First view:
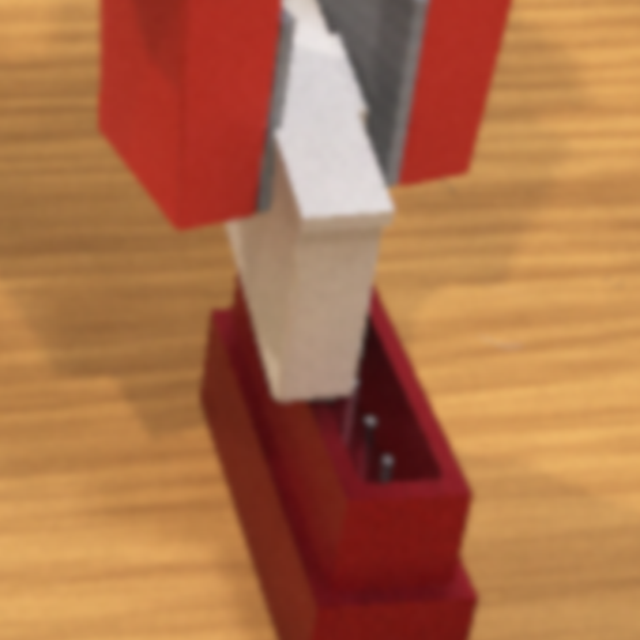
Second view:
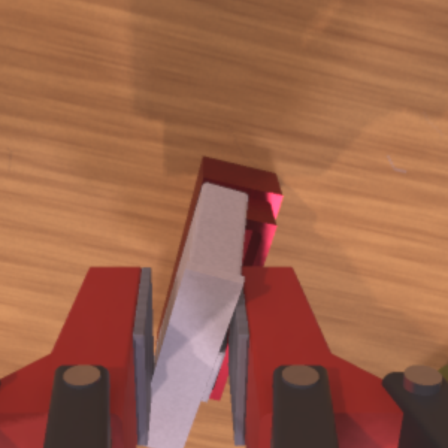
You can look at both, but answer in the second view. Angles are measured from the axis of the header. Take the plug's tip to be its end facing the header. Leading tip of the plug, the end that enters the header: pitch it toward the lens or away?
Away

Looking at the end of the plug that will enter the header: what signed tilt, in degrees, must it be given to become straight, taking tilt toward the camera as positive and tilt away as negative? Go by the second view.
-8°

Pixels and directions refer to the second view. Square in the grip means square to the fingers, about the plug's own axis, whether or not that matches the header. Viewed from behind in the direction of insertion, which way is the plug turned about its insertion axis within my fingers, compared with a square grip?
Clockwise

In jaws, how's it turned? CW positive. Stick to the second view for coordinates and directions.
+14°

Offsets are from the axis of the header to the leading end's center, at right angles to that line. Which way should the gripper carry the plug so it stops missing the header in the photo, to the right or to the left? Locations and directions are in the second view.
It should carry it to the right.

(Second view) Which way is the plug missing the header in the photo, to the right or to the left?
It's missing it to the left.

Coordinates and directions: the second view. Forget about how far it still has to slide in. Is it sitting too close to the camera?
Yes

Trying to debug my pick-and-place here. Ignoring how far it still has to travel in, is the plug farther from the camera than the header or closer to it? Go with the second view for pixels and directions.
Closer

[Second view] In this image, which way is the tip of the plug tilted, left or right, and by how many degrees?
Right, 6 degrees

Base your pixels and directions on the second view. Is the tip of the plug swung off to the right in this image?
Yes.

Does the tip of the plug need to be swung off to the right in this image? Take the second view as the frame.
No.
